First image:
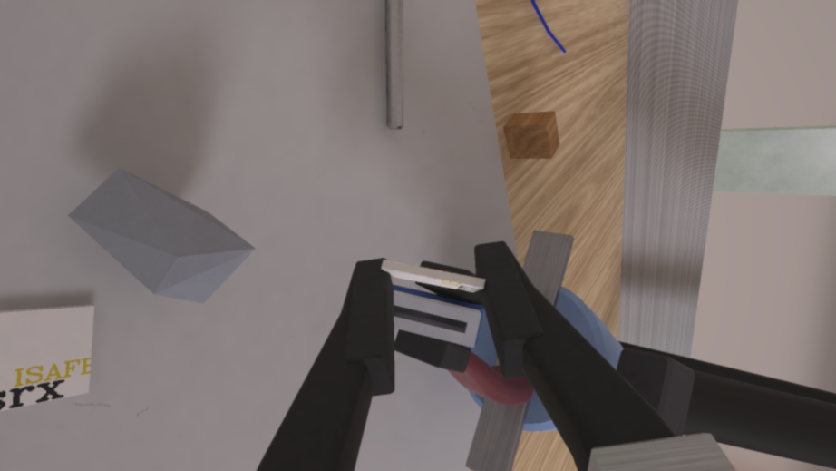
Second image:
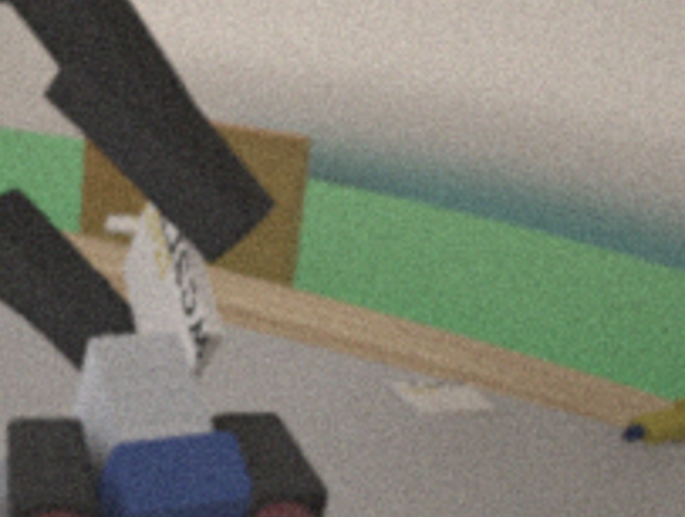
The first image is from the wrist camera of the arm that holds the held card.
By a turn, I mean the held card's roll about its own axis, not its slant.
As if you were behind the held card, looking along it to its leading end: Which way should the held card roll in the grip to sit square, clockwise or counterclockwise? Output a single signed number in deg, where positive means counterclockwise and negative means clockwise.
+19
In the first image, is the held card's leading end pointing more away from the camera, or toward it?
away
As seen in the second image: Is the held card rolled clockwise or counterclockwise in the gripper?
counterclockwise
